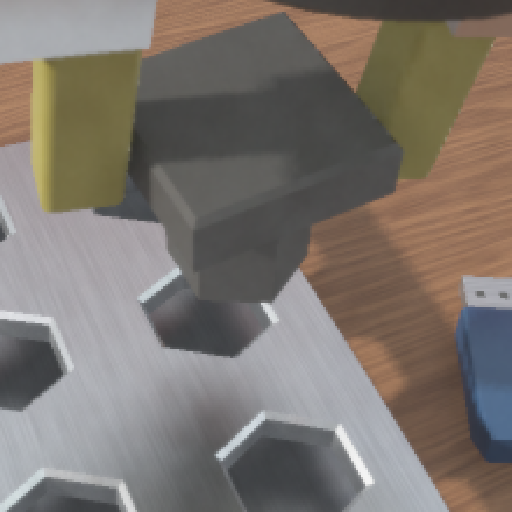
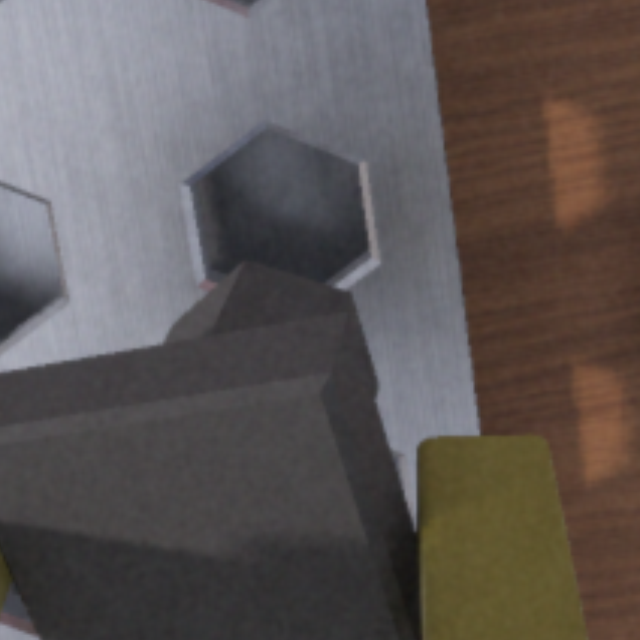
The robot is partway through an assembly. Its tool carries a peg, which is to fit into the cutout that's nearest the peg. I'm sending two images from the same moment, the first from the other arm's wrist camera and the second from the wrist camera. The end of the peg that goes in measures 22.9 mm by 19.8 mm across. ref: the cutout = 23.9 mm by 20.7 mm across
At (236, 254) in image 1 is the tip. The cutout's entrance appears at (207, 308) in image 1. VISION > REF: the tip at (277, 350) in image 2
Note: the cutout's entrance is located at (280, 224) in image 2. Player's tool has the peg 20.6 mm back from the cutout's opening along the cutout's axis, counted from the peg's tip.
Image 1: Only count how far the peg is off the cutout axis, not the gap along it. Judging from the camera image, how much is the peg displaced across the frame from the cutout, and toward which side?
3.9 mm toward the right
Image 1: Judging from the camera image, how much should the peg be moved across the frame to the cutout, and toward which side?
3.9 mm toward the left
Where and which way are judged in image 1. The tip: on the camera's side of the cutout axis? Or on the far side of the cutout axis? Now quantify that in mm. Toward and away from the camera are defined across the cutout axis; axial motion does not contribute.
camera's side, 7.6 mm
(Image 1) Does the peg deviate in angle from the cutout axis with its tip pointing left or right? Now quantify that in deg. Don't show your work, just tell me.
right, 3 degrees
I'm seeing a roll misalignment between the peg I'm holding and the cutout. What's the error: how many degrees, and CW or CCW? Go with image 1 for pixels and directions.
7° CCW
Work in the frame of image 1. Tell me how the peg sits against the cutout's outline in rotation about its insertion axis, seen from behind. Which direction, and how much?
Counterclockwise, 7 degrees
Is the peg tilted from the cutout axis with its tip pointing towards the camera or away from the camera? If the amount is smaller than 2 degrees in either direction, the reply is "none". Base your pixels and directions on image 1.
away
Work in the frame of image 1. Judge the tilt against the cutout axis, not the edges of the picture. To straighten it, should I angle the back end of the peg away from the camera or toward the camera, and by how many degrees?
Away from the camera, 12 degrees
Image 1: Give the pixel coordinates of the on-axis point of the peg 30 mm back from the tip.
(241, 130)
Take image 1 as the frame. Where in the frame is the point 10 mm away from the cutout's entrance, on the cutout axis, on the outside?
(211, 268)
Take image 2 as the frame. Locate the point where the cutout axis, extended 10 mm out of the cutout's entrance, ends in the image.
(273, 246)
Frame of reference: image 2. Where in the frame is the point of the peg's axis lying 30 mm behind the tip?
(208, 536)
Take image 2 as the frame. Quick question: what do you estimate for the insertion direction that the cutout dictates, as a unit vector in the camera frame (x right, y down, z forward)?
[0.00, -0.19, 0.98]
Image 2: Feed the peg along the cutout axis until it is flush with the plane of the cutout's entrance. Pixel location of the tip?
(291, 291)
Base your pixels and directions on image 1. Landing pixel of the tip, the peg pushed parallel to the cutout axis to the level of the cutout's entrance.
(226, 341)
